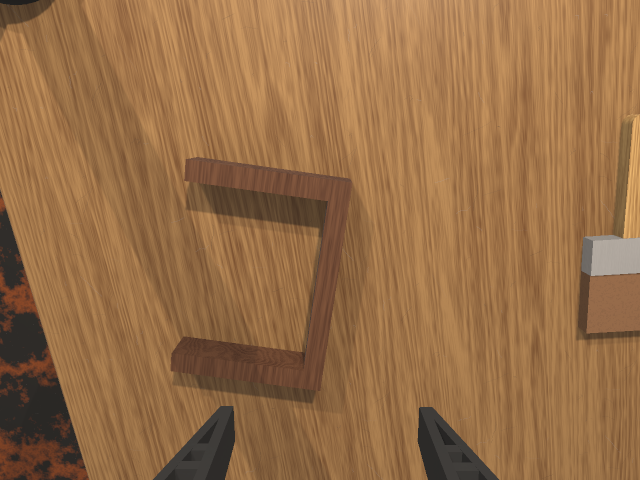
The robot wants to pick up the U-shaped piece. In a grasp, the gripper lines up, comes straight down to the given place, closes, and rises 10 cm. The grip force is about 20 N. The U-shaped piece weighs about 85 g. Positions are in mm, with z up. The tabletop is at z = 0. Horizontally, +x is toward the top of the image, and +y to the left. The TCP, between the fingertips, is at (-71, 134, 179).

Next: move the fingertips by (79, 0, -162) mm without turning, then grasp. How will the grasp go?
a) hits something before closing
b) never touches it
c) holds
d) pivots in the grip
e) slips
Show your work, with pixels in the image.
Open fingertips: (274, 176) and (377, 175)
Their height above the table: 17 mm
Way in: a finger hits the U-shaped piece at (273, 189).
Answer: a
